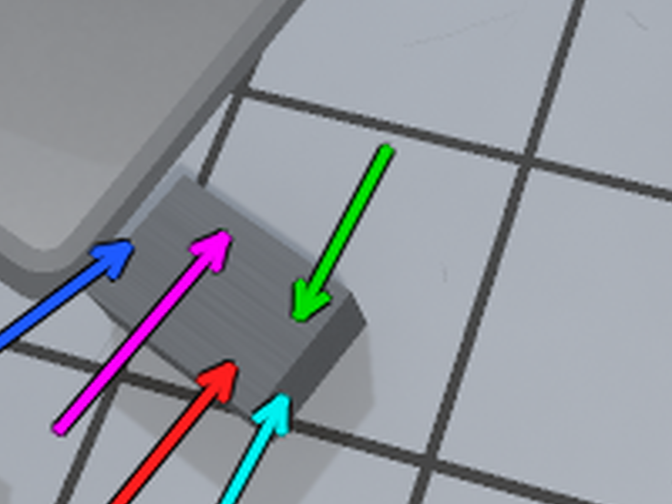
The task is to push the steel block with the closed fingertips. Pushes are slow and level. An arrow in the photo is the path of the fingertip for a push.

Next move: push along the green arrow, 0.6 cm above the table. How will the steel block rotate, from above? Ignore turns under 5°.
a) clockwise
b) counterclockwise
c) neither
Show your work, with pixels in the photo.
The push goes from (386, 150) to (300, 314).
In the photo, it goes mostly down.
The center of mass is at (228, 306). Projected to the push's height, it's at (231, 311).
The push's line passes right of the center of mass.
Pushing down, right of the center of mass, turns it clockwise.
Answer: a
